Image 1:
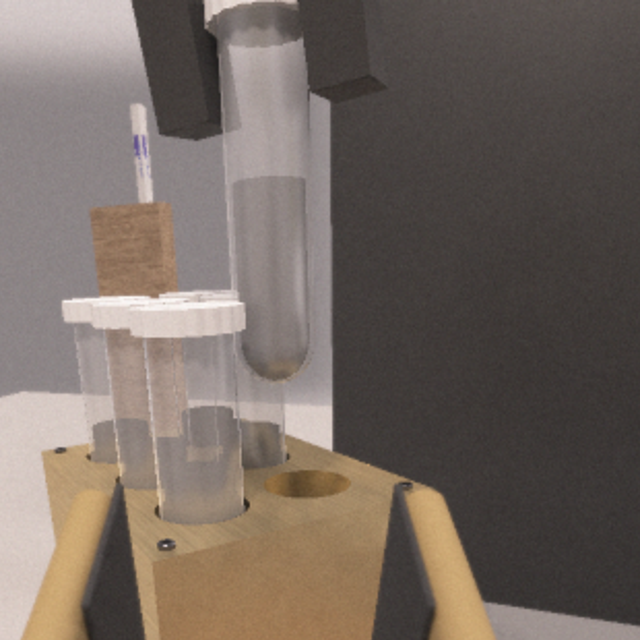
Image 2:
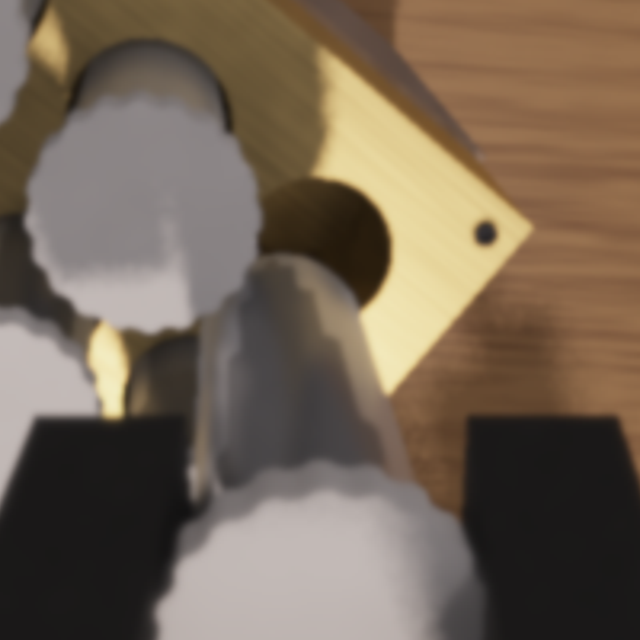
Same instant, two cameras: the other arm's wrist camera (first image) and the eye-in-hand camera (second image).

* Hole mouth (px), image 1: (306, 483)
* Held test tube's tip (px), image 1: (276, 382)
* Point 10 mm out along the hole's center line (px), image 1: (306, 448)
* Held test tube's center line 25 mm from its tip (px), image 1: (272, 286)
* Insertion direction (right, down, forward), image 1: [0.04, 0.95, 0.32]
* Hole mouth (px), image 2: (317, 254)
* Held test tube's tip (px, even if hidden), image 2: (279, 315)
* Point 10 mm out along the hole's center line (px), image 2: (323, 274)
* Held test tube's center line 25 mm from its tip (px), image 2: (287, 374)
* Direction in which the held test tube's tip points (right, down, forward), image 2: [-0.09, -0.44, 0.89]
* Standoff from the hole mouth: 27.8 mm
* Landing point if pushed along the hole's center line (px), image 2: (266, 253)
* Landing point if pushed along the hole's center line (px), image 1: (280, 480)
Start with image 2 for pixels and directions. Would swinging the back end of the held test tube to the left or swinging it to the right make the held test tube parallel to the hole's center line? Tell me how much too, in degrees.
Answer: 0.8° right
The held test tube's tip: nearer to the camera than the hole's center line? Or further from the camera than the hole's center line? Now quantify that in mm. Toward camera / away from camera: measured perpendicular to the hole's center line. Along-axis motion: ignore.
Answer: 2.2 mm nearer
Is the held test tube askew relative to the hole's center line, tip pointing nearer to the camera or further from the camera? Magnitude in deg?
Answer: 3.7° further
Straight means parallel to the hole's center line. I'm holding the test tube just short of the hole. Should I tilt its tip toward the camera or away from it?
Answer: Toward the camera.
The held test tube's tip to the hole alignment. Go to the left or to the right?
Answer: Right
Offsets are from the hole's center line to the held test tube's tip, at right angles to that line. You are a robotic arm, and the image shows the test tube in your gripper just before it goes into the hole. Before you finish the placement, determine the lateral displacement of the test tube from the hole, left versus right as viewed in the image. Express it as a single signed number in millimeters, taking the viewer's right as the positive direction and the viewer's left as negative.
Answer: -7.7 mm
